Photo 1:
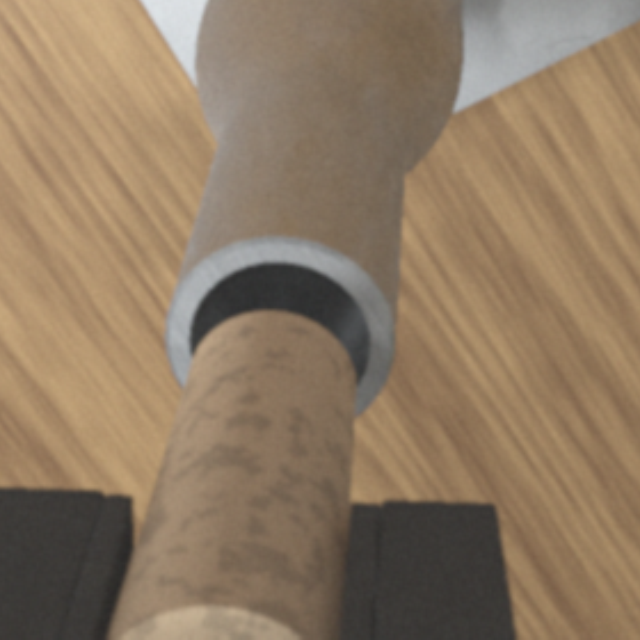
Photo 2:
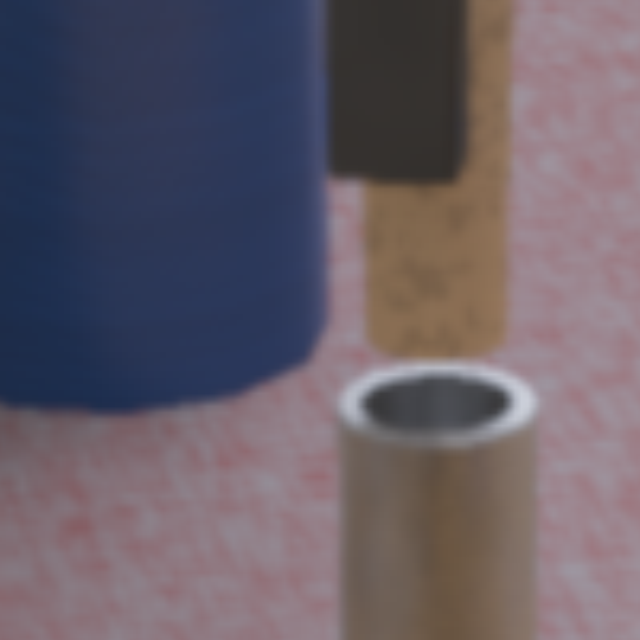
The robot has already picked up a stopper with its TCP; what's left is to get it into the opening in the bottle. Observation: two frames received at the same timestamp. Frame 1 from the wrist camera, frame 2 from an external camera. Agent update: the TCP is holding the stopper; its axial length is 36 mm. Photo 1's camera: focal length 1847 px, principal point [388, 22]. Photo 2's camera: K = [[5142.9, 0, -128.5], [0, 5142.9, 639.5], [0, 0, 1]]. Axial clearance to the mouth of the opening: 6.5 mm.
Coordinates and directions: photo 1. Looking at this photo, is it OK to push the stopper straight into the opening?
Yes. It's lined up and straight, so slide it straight in.
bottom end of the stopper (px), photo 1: [272, 385]
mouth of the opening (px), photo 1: [279, 343]
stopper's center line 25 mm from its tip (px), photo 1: [236, 590]
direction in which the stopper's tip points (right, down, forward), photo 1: [0.03, -0.33, 0.94]
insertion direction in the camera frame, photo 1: [0.03, -0.33, 0.94]
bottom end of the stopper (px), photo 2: [436, 337]
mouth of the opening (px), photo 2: [437, 402]
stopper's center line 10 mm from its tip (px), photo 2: [435, 235]
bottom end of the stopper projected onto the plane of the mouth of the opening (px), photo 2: [437, 402]
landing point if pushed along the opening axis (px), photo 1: [279, 343]
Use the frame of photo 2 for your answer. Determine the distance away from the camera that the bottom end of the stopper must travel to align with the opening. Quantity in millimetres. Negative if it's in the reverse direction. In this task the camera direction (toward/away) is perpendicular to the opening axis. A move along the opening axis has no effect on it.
0.0
